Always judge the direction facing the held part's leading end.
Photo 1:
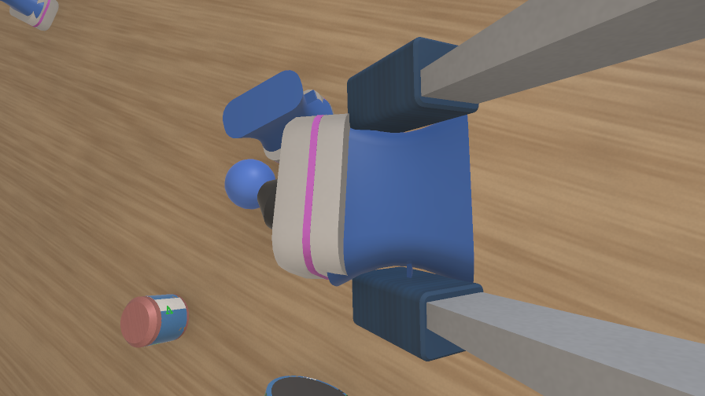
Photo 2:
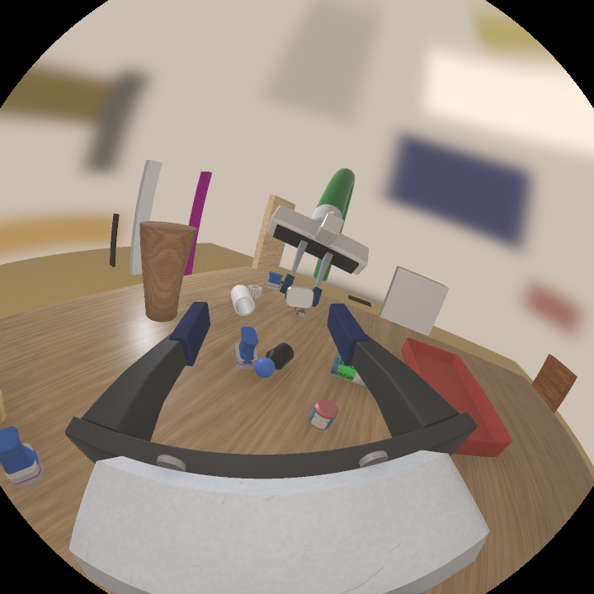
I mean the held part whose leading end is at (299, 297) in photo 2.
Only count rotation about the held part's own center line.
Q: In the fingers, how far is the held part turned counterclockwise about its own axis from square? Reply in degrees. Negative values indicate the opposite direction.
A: 18
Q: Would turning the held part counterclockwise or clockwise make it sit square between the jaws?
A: Clockwise
